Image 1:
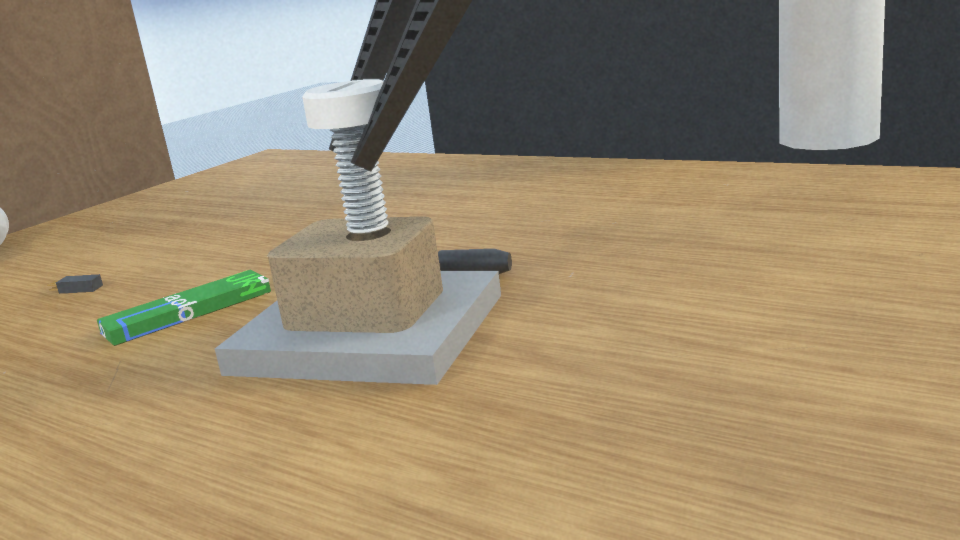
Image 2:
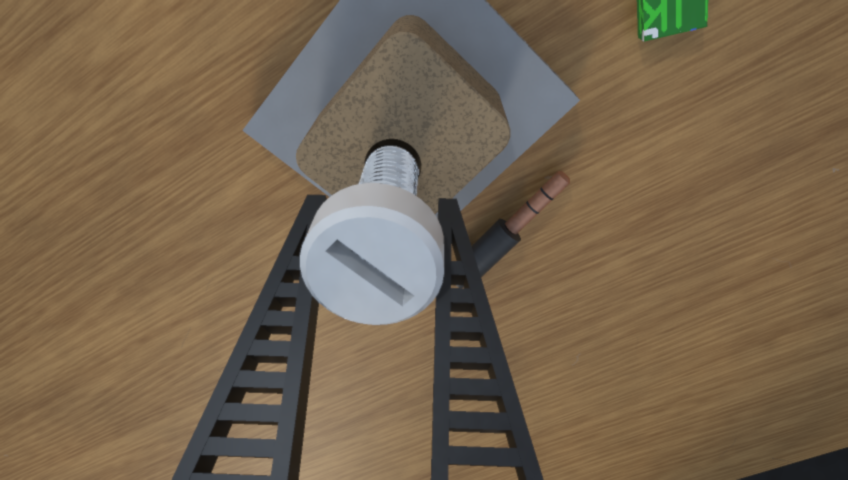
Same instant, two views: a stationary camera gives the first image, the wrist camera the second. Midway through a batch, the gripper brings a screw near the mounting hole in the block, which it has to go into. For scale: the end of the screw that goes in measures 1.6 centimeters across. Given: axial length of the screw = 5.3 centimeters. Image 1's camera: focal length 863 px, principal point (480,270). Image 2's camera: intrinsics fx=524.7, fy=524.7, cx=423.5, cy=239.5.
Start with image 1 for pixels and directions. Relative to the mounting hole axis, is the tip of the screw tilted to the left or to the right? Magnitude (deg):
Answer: 0°
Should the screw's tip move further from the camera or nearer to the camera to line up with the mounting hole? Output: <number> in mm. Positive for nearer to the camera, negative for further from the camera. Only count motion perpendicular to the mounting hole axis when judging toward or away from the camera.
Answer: -0.1
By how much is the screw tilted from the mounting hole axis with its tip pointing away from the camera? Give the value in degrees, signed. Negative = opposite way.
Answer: 0
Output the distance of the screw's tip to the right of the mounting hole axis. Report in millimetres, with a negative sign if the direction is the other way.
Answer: 0.3
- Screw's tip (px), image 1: (368,227)
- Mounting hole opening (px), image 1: (368,233)
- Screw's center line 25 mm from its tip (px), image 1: (357,162)
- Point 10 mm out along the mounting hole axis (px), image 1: (363,208)
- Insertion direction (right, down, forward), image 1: [0.12, 0.93, 0.34]
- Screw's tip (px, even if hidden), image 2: (391,170)
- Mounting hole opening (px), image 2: (392,165)
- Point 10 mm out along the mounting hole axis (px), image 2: (390,180)
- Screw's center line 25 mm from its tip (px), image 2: (383,210)
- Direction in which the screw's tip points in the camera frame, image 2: [0.03, -0.52, 0.85]
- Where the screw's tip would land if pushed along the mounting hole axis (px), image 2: (392,166)
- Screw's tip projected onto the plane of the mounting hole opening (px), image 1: (369,233)
